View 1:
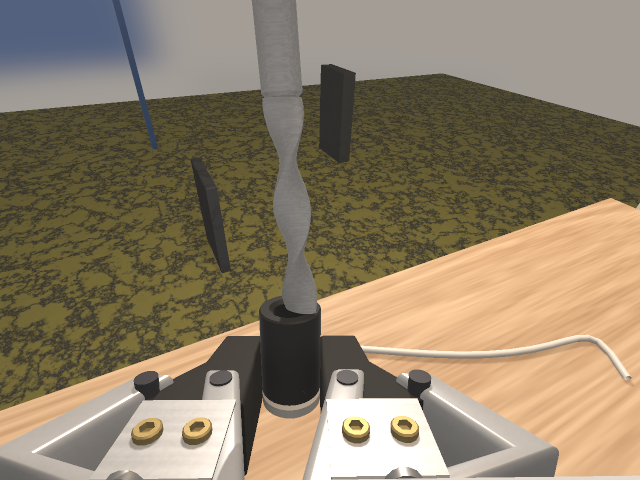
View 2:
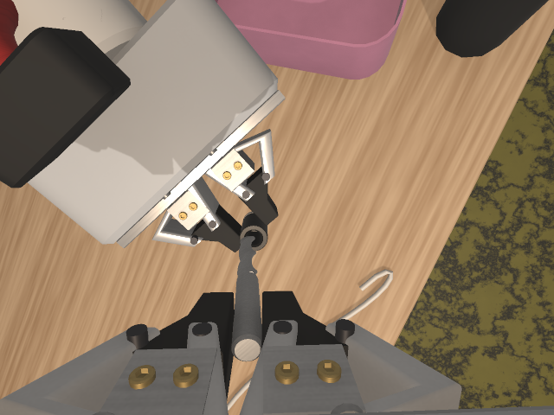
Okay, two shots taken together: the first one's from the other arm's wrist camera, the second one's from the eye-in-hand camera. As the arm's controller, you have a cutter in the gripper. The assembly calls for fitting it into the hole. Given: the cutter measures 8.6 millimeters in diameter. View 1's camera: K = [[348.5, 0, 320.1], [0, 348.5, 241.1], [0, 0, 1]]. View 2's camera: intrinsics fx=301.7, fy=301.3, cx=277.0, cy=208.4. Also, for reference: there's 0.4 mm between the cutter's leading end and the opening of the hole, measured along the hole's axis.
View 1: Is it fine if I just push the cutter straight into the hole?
Not yet. Swing the cutter's back end 4.1° right, pivoting on its leading end. Move the cutter 2.7 mm left and 2.1 mm farther from the camera. Then guide it straight in.
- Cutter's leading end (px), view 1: (300, 309)
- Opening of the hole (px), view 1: (290, 307)
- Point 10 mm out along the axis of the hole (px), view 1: (289, 270)
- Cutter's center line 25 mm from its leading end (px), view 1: (292, 211)
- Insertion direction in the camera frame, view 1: [-0.01, 0.96, 0.28]
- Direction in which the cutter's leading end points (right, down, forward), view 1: [0.06, 0.96, 0.28]
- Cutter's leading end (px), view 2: (247, 239)
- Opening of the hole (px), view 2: (253, 238)
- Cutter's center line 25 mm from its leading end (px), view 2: (247, 256)
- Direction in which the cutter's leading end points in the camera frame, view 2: [-0.10, -0.23, 0.97]
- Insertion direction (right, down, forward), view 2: [-0.04, -0.28, 0.96]
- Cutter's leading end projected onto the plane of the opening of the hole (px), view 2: (247, 239)
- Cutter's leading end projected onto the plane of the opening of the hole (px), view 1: (300, 311)

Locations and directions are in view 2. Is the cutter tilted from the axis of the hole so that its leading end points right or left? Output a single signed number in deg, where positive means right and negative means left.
-2.7

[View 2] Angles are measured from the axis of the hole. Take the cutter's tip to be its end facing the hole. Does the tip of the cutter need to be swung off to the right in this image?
Yes.
